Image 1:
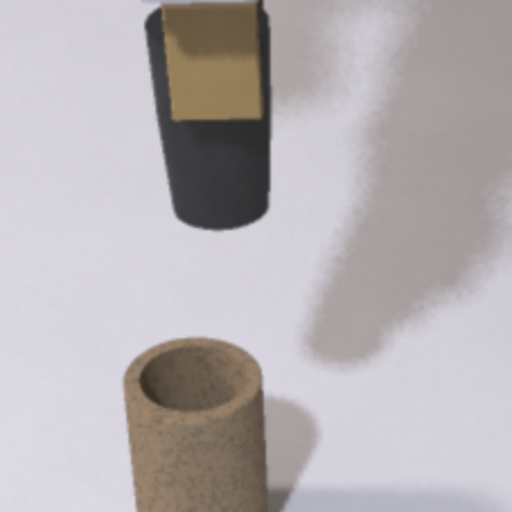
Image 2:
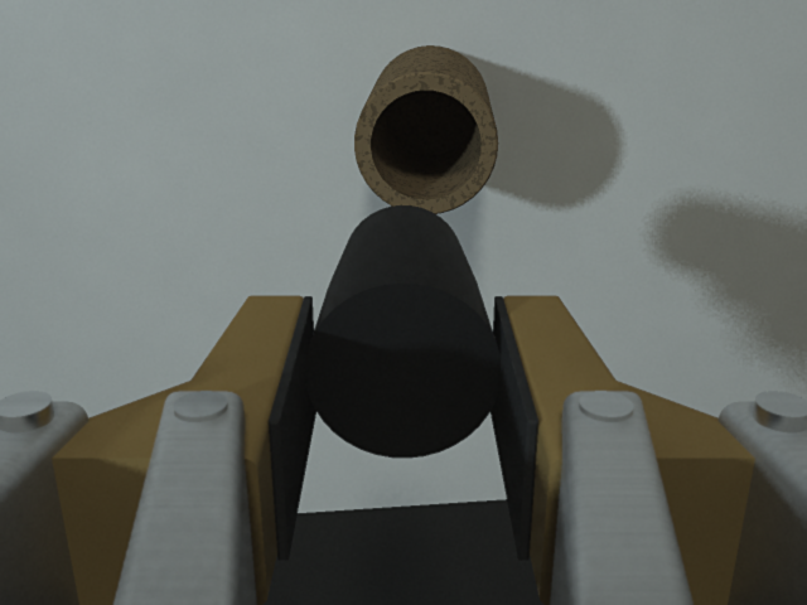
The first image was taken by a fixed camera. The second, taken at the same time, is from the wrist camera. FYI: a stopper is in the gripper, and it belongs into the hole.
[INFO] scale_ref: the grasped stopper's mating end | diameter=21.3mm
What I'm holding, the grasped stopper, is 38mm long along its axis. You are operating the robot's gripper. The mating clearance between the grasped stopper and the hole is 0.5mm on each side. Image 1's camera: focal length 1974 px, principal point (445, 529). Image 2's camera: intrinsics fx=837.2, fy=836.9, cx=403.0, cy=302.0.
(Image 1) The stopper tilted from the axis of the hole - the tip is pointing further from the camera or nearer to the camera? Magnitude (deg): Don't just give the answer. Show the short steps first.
If it were straight, the stopper would be seen about 57° from end-on
It's seen about 60° from end-on
Its back end leans 60 - 57 = 3° further from the camera, so its tip points nearer to the camera
Final answer: Nearer, 3°
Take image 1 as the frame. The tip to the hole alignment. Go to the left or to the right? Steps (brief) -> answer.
Tip at (221, 205), hole at (192, 378)
Gap along the axis ≈ 44.0 mm
Pushed straight in, it lands at (232, 384)
Its miss has a component of 38.8 px to the right
Scale that way ≈ 4.83 px/mm
Offset = 38.8 / 4.83 = 8.0 mm
Final answer: Left
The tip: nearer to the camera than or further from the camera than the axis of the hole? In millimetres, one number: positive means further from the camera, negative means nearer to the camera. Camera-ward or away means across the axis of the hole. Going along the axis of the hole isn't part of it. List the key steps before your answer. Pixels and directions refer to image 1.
Image 1: tip at (221, 205), hole at (192, 378)
Image 2: tip at (403, 262), hole at (425, 146)
Let g be the gap along the axis, d the offset away from image 1's camera, and s the offset to the right in image 1
s ≈ 8.0 mm
In image 1 it looks 32.7 mm out along the axis: 0.79 g + 0.62 d - 0.01 s = 32.7
In image 2 it looks -1.5 mm across the axis (right is positive): 0.99 d + 0.17 s = -1.5
Solving: g = 43.8 mm, d = -2.9 mm
Final answer: -2.9
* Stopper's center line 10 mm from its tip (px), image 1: (217, 159)
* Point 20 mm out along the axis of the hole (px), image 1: (186, 300)
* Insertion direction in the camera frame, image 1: [-0.03, 0.74, 0.68]
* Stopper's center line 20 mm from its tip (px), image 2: (403, 313)
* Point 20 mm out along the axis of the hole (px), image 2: (422, 172)
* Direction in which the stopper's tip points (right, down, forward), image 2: [0.00, -0.38, 0.92]
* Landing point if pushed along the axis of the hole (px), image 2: (414, 185)
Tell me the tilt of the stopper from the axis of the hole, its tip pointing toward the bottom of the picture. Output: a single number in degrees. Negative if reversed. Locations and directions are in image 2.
1
